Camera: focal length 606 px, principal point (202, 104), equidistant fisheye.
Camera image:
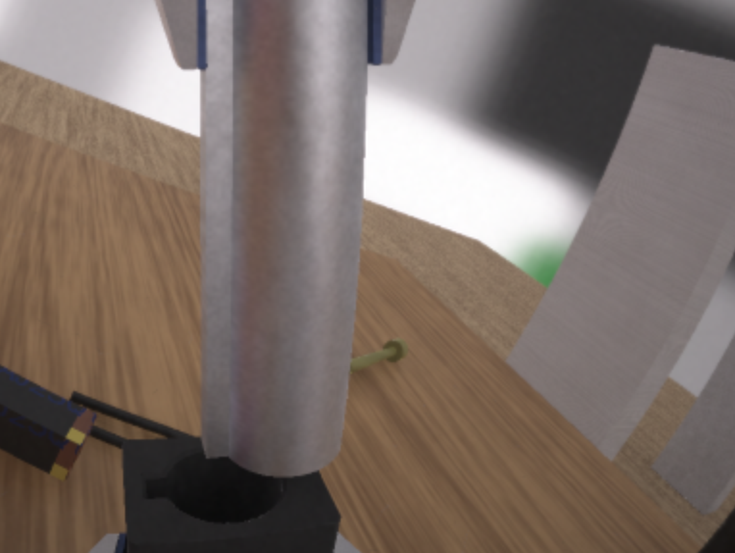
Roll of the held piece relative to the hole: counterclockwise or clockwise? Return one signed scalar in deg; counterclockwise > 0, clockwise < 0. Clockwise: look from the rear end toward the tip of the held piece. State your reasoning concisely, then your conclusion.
Across its tip, its midline runs from (213, 448) to (346, 429)
Matched to the hole, that would run from (213, 447) to (346, 429)
So it's rolled about 1° counterclockwise
Final answer: 1

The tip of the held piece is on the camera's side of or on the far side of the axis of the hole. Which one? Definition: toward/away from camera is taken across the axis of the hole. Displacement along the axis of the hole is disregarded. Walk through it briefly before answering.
Tip at (281, 439), hole at (224, 481)
Gap along the axis ≈ 11.4 mm
Pushed straight in, it lands at (277, 475)
Its miss has a component of 9.2 px away from the camera
Scale that way ≈ 2.62 px/mm
Offset = 9.2 / 2.62 = 3.5 mm
Final answer: Far side

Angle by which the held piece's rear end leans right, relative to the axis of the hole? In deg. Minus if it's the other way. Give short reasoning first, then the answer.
Tip at (281, 439)
50 mm back along its center line: (292, 240)
If it were straight, that would be at (299, 240)
The difference has a component of 7.3 px left
At about 4.94 px/mm, that's 7.3 / 4.94 = 1.5 mm
Its rear end leans asin(1.5 / 50) = 2° that way, so its tip points right
Final answer: -2
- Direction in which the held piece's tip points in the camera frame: [0.00, 0.99, 0.10]
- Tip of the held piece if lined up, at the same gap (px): (226, 445)
